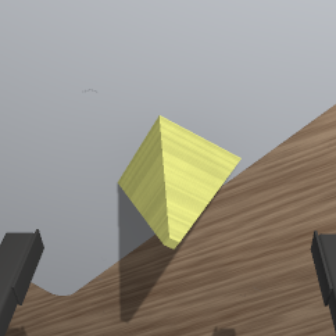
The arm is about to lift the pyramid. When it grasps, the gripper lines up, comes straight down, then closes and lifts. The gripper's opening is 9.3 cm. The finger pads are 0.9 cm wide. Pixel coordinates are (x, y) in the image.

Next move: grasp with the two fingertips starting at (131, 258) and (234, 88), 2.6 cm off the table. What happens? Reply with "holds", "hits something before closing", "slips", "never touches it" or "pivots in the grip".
holds
